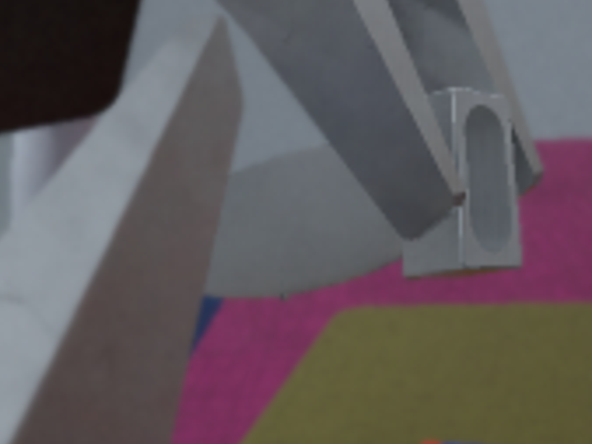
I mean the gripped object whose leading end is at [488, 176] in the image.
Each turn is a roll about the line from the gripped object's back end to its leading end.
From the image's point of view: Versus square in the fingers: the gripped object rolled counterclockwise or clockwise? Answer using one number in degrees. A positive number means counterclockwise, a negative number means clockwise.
-12
